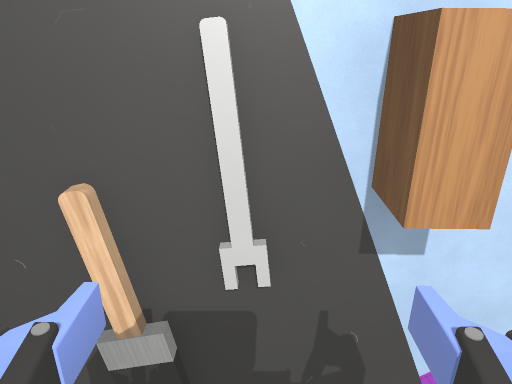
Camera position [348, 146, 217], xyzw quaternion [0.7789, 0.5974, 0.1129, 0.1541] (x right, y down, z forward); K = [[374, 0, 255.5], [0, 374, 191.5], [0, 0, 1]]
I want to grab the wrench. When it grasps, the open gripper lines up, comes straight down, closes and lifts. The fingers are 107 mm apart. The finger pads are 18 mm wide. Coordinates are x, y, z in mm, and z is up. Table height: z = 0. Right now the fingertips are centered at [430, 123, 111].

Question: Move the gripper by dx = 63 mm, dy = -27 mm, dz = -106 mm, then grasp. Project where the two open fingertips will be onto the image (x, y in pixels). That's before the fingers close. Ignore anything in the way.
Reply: [164, 283] and [322, 285]

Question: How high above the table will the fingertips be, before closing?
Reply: 5 mm

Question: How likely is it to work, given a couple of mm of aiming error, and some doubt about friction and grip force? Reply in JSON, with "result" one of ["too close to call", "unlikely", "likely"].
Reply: {"result": "likely"}

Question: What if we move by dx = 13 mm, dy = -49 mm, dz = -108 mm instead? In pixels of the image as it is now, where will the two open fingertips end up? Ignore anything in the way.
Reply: [105, 225] and [272, 227]

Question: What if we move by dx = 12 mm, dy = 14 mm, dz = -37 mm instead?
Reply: [175, 264] and [416, 267]
